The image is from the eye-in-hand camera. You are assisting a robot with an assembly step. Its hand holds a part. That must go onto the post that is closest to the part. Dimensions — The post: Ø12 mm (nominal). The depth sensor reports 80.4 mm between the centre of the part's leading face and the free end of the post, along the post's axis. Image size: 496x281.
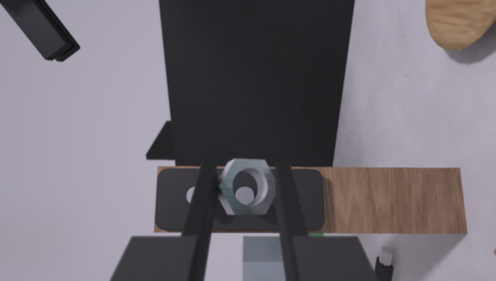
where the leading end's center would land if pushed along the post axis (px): [243, 193]
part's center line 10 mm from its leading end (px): [250, 186]

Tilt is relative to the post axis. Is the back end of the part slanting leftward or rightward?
It slants rightward.
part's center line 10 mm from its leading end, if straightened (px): [241, 187]
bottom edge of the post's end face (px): [244, 205]
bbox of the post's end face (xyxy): [235, 186, 254, 205]
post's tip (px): [244, 196]
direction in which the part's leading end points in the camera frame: [-0.31, 0.20, 0.93]
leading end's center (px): [241, 188]

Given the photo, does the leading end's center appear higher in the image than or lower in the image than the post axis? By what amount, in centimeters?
0.14 cm higher

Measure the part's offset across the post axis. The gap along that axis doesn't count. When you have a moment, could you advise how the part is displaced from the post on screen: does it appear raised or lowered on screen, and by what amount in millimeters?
Raised, 1.4 mm
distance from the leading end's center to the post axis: 0.16 cm
